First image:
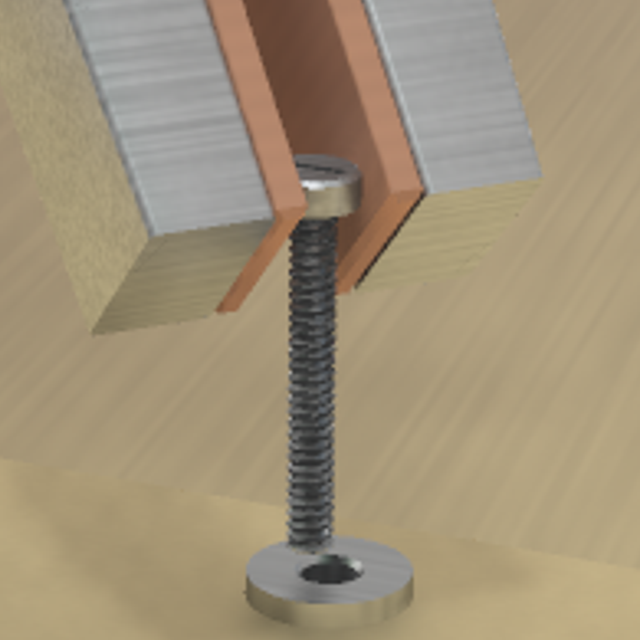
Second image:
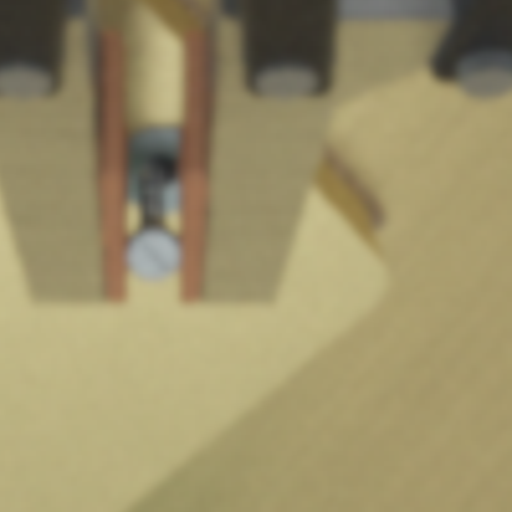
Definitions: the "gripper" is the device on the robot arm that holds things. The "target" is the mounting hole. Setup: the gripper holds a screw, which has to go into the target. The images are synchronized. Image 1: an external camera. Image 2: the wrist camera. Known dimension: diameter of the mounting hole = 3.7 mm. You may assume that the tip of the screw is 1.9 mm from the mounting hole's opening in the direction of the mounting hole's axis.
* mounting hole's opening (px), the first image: [329, 569]
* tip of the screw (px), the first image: [310, 546]
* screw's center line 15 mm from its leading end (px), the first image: [312, 317]
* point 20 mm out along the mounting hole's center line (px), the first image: [331, 266]
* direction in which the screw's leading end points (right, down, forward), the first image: [-0.05, 0.90, 0.44]
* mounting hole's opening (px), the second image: [161, 171]
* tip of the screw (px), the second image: [149, 177]
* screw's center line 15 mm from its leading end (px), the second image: [152, 223]
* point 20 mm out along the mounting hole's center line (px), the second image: [163, 235]
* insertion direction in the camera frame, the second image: [-0.01, -0.52, 0.86]
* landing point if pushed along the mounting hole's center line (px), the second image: [149, 172]
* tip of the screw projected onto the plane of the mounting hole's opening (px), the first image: [309, 573]
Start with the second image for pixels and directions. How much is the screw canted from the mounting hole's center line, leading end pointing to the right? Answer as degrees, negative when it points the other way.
-0.8
